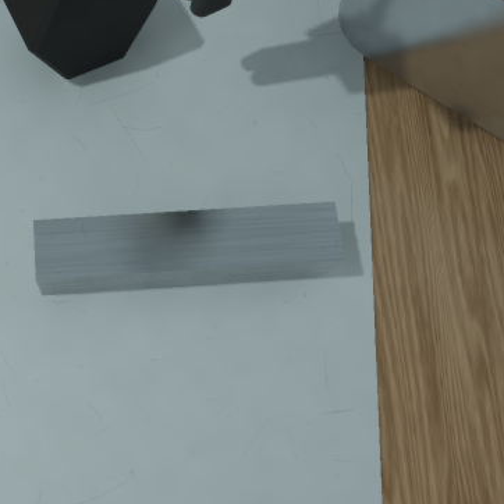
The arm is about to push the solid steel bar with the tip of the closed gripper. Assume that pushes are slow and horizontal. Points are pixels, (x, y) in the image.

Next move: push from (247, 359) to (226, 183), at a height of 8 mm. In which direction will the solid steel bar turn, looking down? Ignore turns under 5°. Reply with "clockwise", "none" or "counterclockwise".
counterclockwise
